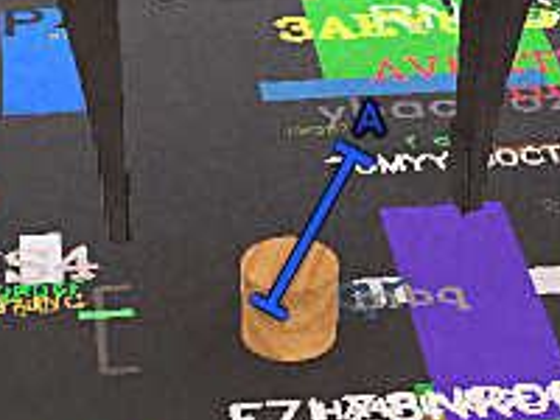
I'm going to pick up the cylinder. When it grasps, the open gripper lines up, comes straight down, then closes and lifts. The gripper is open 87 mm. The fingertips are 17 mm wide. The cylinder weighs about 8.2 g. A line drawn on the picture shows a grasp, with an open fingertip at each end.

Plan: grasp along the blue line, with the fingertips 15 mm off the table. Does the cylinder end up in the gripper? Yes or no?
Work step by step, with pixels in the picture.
Open fingertips: (269, 306) and (353, 153)
Way in: a finger hits the cylinder at (250, 281).
Answer: No
